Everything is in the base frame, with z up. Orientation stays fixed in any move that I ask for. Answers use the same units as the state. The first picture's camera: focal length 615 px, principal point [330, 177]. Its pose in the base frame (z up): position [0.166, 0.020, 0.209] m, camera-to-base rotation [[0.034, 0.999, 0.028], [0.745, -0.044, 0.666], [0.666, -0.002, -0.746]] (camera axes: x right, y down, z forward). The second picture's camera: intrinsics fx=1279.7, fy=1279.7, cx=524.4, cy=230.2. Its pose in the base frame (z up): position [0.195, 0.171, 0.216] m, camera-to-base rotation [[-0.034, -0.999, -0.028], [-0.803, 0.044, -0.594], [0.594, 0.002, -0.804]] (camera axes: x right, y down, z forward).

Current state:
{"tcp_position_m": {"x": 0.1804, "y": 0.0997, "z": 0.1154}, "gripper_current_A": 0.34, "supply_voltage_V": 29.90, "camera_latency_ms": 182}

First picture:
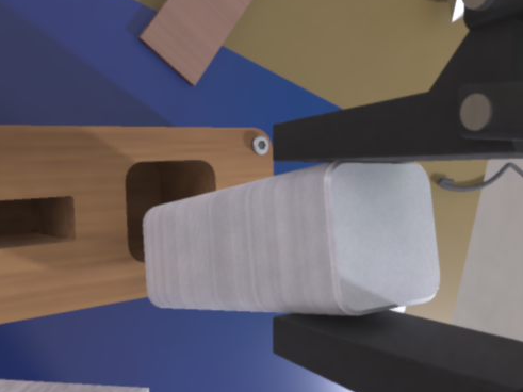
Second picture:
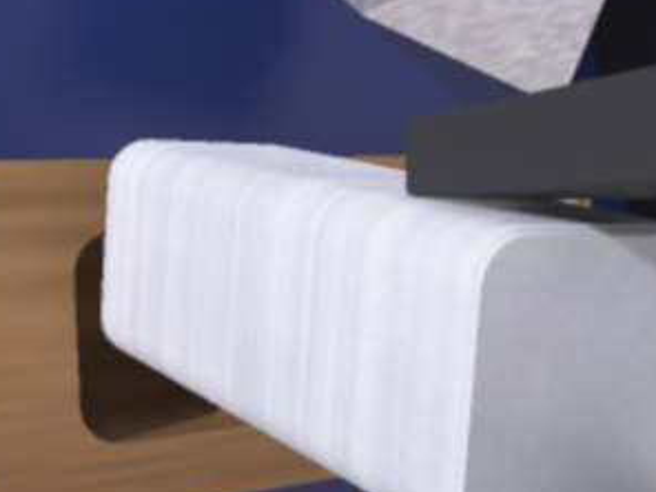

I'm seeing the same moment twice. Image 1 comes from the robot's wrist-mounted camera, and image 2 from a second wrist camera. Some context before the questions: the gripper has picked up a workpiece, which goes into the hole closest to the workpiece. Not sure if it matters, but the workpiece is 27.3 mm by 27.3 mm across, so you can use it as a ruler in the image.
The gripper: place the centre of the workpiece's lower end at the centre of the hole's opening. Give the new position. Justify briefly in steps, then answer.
Now at {"x": 0.1804, "y": 0.0997, "z": 0.1154}
Move by {"x": -0.0120, "y": 0.0002, "z": -0.0091}
x: 0.1804 - 0.0120 = 0.1684
y: 0.0997 + 0.0002 = 0.0999
z: 0.1154 - 0.0091 = 0.1063
Answer: {"x": 0.1684, "y": 0.0999, "z": 0.1063}
